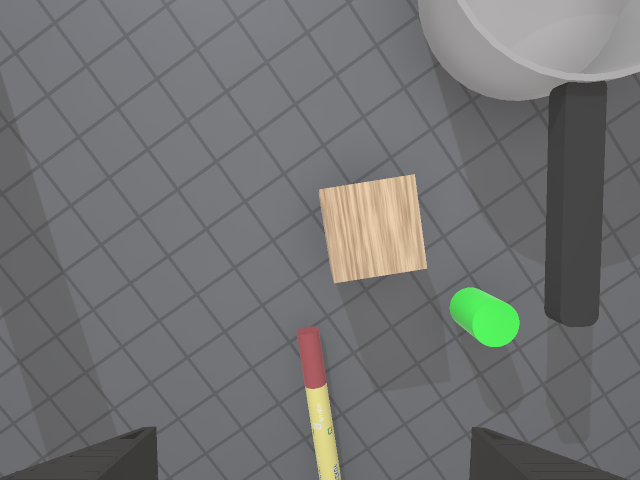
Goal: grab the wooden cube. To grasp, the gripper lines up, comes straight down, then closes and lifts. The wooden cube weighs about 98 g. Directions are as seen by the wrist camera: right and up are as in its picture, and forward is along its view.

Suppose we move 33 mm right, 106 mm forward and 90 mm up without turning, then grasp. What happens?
It's held firmly, and lifts cleanly.

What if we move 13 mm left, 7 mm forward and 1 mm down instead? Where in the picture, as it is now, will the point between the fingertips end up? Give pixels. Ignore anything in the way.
(275, 442)

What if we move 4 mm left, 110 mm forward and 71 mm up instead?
(310, 231)

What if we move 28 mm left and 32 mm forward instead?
(245, 404)

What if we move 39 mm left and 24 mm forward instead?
(212, 415)
